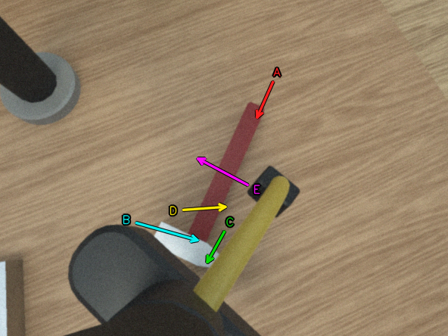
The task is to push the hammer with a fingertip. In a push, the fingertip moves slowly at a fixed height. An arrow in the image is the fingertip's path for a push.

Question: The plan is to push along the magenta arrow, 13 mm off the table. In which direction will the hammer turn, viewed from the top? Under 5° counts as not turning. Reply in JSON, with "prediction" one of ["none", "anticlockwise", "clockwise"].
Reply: {"prediction": "anticlockwise"}

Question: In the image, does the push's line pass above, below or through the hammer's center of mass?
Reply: Above it

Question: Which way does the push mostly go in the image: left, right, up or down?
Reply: left

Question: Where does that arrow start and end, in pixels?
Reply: From (247, 184) to (198, 158)
